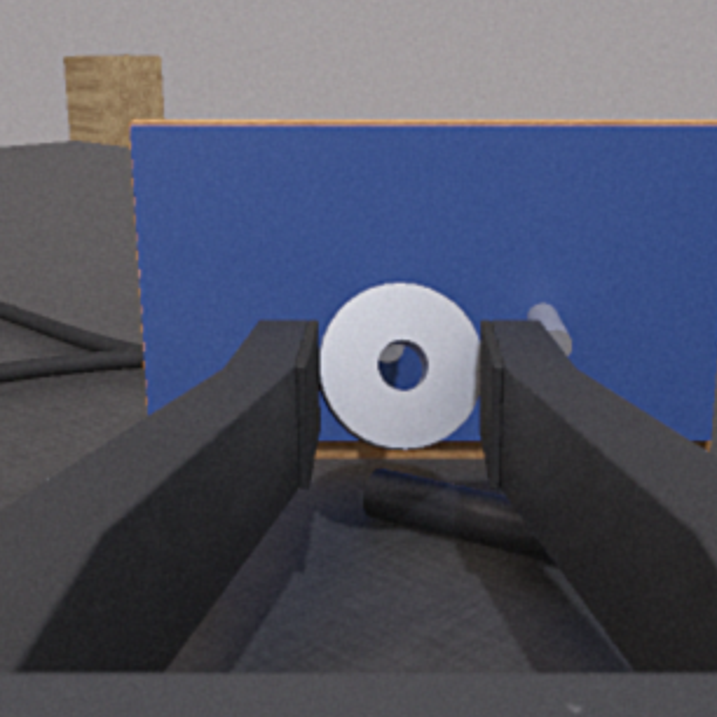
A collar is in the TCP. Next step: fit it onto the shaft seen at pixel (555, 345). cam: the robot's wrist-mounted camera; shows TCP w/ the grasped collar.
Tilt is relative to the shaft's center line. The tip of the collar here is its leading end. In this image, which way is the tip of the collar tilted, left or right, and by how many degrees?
Left, 16 degrees

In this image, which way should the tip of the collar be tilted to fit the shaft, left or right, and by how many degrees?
Right, 16 degrees

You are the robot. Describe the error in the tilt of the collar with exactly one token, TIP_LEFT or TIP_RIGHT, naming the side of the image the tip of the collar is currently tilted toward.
TIP_LEFT

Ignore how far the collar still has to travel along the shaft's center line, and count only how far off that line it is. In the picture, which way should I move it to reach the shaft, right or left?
right

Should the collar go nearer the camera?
No

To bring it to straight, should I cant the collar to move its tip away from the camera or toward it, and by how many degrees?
Tip toward the camera, 22°

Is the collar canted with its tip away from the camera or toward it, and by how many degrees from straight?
Tip away from the camera, 22°
